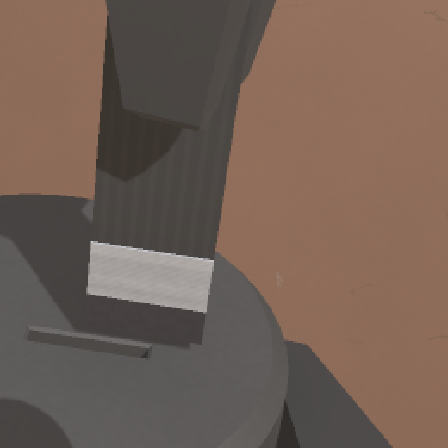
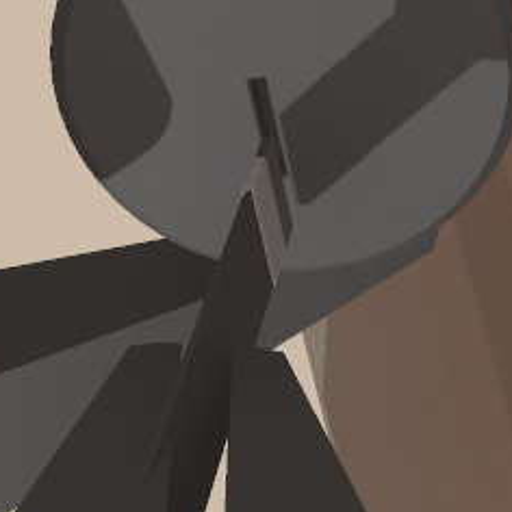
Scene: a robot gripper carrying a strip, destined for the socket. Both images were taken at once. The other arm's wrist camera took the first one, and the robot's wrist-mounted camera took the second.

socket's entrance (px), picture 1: [87, 341]
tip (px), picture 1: [143, 330]
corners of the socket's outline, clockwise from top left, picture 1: [29, 327], [149, 345], [147, 356], [26, 338]
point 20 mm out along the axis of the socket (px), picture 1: [103, 157]
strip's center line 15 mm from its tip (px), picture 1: [157, 203]
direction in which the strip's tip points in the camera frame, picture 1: [-0.07, 0.85, 0.52]
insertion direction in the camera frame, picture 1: [-0.08, 0.90, 0.42]
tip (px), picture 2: [278, 182]
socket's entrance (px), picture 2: [268, 129]
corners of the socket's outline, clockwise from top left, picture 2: [249, 80], [265, 78], [287, 175], [272, 177]
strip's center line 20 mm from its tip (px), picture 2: [237, 304]
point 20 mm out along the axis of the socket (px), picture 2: [250, 240]
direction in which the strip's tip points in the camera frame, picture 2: [0.16, -0.45, 0.88]
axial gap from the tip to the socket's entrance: 2.2 mm
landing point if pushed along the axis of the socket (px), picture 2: [279, 171]
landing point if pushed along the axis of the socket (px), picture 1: [141, 349]
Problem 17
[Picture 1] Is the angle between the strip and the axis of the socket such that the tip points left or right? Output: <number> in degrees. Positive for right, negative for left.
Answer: 0
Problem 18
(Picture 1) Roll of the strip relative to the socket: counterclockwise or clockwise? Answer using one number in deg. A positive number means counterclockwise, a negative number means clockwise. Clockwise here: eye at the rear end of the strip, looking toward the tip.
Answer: -1
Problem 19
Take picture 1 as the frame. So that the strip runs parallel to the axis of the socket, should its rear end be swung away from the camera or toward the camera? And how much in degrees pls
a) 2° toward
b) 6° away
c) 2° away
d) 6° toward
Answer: b
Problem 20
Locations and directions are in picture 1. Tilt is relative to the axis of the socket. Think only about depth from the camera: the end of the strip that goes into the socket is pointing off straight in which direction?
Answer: Away from the camera
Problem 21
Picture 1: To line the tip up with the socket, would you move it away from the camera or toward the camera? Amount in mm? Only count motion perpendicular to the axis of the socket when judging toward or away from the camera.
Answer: 0.3 mm away
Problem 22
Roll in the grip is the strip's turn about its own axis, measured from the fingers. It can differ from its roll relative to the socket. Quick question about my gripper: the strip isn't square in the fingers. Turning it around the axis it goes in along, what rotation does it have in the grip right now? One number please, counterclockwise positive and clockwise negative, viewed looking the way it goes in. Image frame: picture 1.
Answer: 15°
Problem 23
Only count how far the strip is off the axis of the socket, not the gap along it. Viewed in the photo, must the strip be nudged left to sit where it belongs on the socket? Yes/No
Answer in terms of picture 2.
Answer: Yes
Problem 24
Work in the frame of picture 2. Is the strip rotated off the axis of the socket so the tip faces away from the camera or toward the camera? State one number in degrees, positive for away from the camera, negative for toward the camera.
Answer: -2
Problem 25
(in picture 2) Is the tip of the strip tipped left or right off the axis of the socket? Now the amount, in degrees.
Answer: 6° right
